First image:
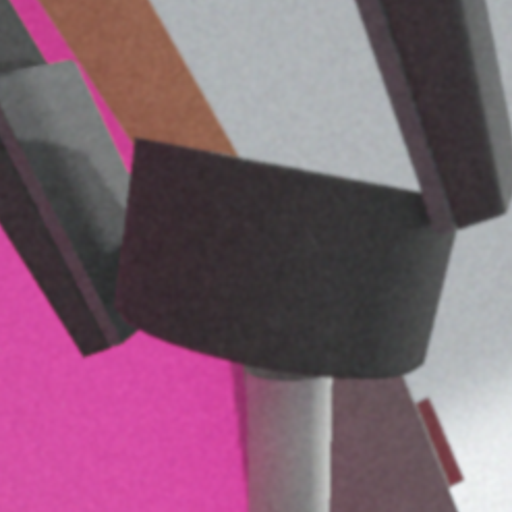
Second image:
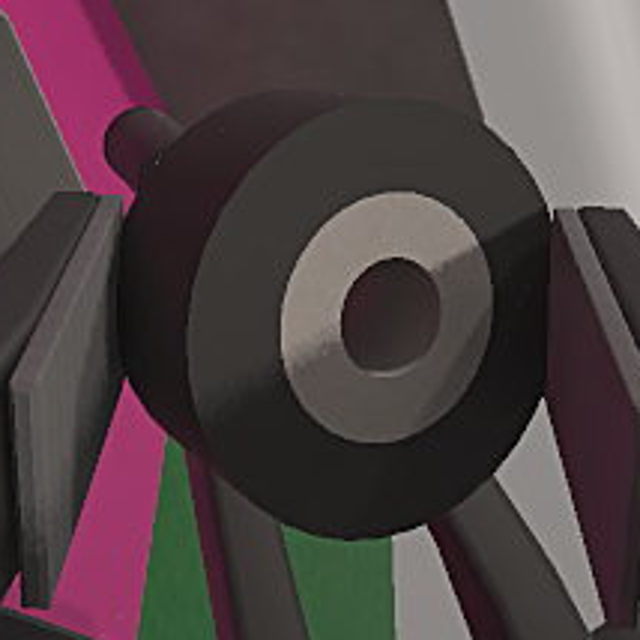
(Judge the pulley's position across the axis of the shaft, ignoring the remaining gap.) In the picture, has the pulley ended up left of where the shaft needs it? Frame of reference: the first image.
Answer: Yes
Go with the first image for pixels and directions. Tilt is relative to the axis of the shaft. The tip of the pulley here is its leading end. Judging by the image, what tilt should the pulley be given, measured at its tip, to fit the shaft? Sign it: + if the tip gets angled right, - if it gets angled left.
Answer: 10.5°
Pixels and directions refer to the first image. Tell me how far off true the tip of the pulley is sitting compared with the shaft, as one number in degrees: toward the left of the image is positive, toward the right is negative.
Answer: 10.5°
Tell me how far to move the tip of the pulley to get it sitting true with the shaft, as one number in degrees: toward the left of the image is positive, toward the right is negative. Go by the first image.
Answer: -10.5°
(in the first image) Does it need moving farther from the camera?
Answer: No.
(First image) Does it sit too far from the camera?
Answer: Yes.
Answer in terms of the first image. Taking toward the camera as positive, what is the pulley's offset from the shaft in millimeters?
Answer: -4.1 mm
